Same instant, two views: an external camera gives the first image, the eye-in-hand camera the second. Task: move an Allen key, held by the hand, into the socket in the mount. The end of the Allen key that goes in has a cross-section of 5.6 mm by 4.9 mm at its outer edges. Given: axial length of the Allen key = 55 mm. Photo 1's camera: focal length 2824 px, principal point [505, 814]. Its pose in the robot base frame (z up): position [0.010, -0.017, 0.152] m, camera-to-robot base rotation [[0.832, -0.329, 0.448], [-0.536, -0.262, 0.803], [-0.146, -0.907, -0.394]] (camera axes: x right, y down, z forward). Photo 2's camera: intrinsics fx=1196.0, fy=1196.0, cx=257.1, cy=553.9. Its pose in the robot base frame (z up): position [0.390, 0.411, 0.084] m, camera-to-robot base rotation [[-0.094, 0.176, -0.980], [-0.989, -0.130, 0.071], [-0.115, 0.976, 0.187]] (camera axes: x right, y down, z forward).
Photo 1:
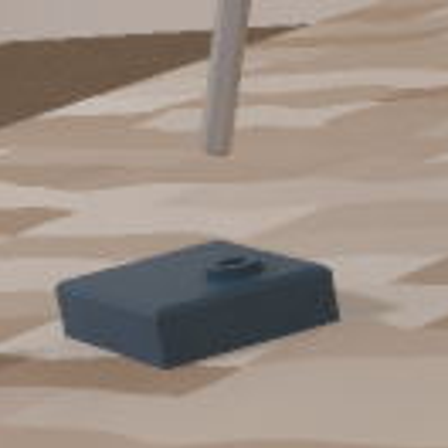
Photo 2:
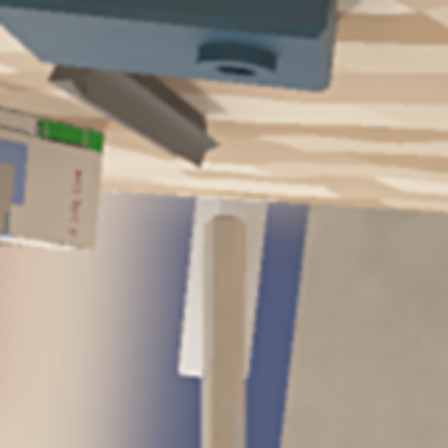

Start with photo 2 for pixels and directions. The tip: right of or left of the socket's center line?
right
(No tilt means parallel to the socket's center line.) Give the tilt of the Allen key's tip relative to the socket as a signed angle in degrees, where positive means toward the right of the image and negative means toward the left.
-5°
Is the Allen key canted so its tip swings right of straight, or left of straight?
Left
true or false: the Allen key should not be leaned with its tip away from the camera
true
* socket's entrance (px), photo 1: [232, 261]
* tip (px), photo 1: [214, 152]
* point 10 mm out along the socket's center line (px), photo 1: [221, 205]
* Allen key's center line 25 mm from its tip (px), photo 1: [233, 5]
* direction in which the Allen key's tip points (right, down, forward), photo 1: [-0.17, 0.92, 0.35]
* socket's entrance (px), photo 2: [236, 70]
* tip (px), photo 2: [224, 221]
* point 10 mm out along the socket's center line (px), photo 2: [227, 150]
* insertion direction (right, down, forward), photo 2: [0.11, -0.98, -0.19]
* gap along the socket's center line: 19 mm
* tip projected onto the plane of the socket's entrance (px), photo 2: [241, 71]
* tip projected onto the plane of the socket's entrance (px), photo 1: [234, 261]
